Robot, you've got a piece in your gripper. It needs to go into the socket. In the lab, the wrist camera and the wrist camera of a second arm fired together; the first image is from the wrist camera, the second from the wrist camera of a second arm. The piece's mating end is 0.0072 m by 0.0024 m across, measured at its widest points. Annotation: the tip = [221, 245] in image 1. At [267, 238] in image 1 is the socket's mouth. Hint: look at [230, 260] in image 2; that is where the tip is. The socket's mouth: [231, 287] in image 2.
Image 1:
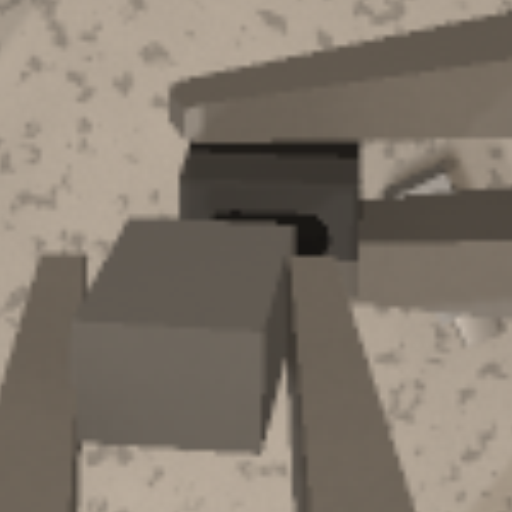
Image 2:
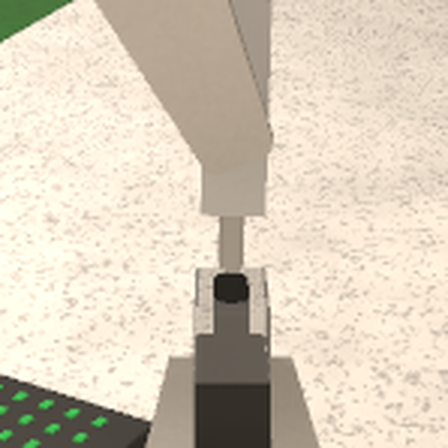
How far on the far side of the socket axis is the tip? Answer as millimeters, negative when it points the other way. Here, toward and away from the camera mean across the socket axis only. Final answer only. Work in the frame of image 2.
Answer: +2.9
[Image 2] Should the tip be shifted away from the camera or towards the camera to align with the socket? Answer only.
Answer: towards
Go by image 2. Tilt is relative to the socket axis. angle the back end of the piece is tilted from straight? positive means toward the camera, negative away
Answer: -3°
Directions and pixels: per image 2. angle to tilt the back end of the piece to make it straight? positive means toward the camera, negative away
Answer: +3°
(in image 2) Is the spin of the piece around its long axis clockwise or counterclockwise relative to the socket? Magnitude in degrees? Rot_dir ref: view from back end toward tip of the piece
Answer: 0°
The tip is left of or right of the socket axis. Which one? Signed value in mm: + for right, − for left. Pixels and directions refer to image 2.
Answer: -0.1
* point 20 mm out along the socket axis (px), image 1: [249, 349]
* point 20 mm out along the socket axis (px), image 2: [231, 83]
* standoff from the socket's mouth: 1.6 mm
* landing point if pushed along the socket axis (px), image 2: [230, 276]
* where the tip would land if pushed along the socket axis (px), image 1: [223, 237]
